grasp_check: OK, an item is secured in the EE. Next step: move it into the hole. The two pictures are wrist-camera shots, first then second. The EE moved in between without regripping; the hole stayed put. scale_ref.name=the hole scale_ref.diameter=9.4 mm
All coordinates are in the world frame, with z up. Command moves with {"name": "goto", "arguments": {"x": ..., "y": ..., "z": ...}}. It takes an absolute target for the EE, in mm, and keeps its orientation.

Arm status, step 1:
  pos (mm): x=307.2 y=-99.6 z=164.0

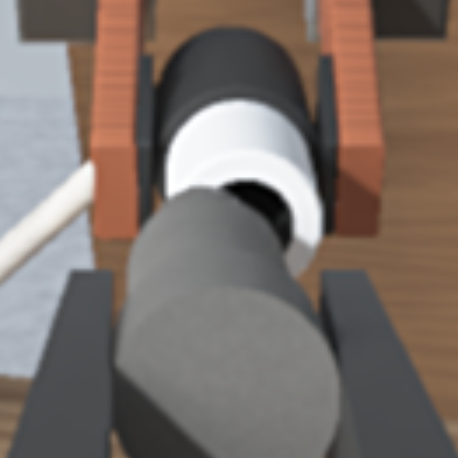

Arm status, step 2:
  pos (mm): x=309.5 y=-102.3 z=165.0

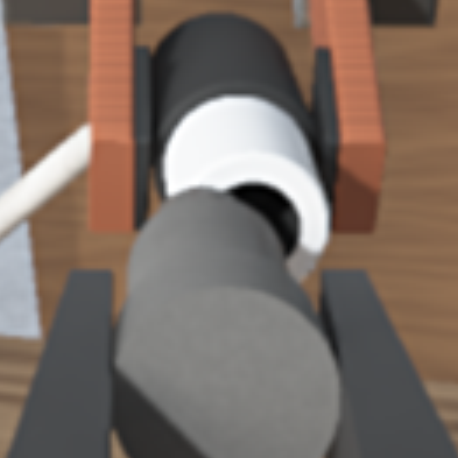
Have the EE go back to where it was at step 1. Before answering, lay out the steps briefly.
Now at x=309.5 y=-102.3 z=165.0
Move by x=-2.3 y=2.7 z=-1.0
x: 309.5 - 2.3 = 307.2
y: -102.3 + 2.7 = -99.6
z: 165.0 - 1.0 = 164.0
=> {"name": "goto", "arguments": {"x": 307.2, "y": -99.6, "z": 164.0}}
